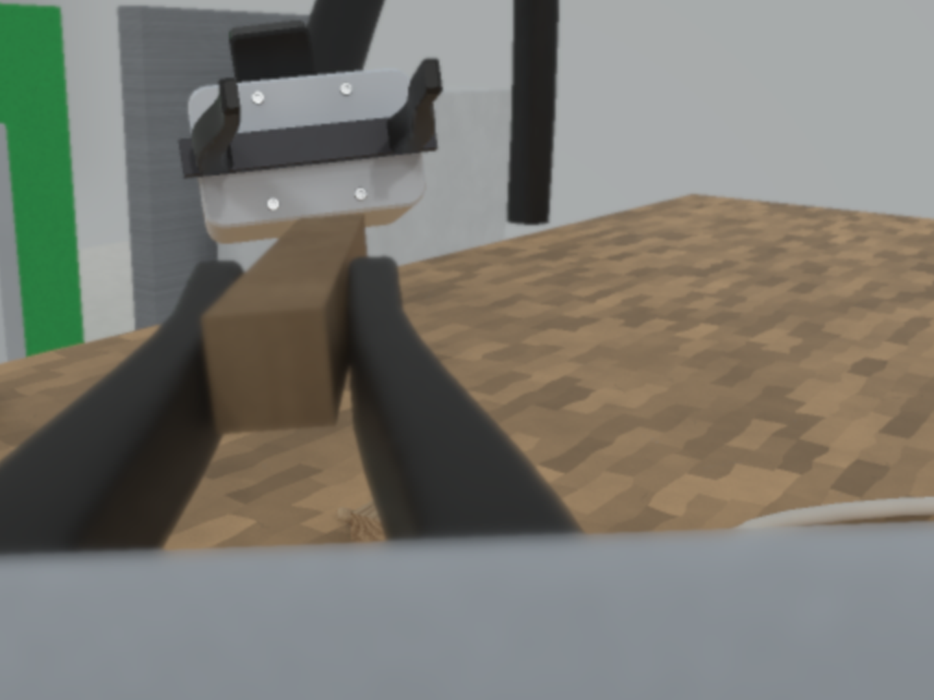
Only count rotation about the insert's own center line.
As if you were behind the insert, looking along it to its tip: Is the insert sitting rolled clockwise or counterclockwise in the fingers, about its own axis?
counterclockwise
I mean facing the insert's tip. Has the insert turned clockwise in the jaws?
yes
